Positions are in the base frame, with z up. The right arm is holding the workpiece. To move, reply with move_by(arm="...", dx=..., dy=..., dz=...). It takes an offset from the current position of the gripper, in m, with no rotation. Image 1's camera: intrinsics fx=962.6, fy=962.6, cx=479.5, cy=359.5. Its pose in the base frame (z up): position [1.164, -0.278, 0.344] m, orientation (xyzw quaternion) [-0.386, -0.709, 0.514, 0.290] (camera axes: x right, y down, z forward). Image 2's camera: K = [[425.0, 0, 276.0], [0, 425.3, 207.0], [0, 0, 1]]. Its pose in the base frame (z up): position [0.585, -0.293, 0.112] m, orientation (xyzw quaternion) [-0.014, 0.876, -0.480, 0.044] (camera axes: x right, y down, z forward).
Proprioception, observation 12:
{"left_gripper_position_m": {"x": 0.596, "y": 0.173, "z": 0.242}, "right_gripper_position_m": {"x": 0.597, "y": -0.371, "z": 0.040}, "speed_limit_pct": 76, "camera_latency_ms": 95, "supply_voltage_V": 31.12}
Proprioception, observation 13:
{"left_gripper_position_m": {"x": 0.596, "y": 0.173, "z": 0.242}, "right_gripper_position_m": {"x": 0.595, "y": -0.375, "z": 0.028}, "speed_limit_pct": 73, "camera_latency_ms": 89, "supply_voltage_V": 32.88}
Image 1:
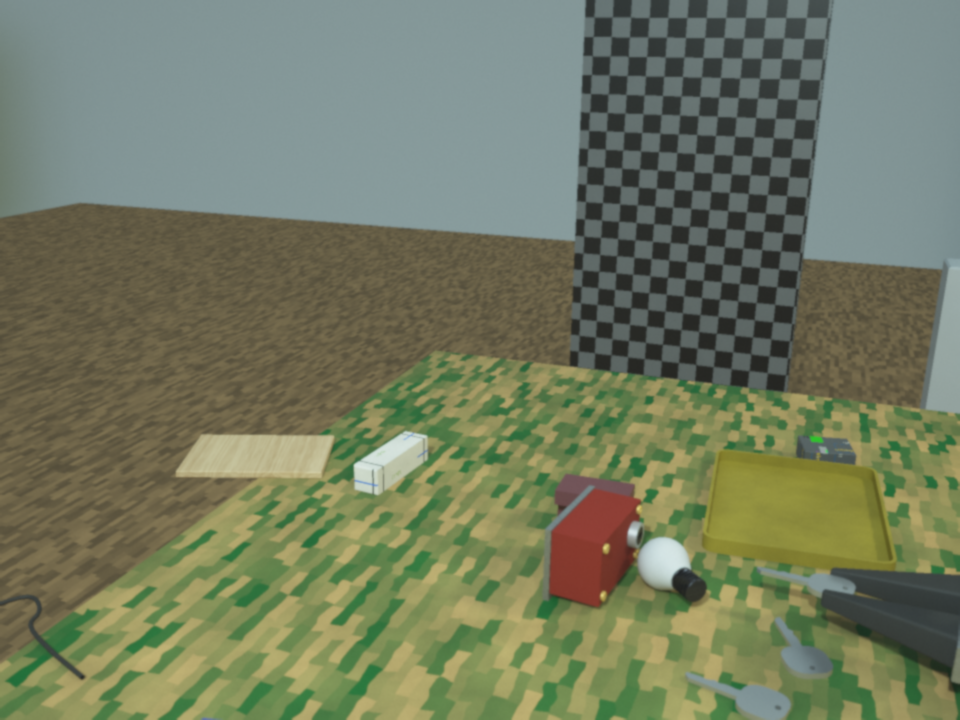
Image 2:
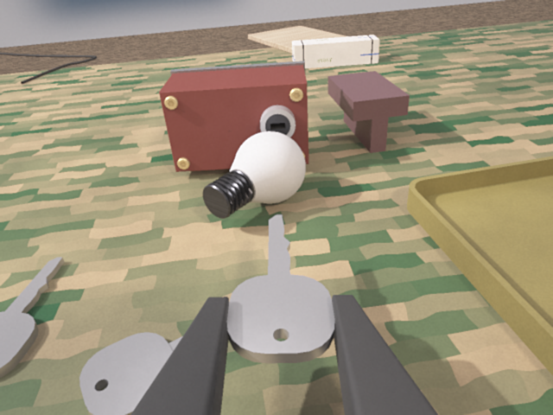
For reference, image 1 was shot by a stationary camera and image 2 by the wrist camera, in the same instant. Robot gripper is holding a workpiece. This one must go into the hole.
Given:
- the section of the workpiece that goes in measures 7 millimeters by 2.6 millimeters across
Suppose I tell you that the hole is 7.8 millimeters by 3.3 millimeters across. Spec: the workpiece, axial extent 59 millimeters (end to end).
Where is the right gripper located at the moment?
{"x": 0.595, "y": -0.375, "z": 0.028}

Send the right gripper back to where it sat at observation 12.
move_by(arm="right", dx=0.002, dy=0.004, dz=0.012)

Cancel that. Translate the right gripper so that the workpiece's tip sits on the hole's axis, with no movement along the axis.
move_by(arm="right", dx=0.000, dy=0.000, dz=0.003)

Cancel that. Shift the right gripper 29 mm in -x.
move_by(arm="right", dx=-0.029, dy=0.000, dz=0.000)
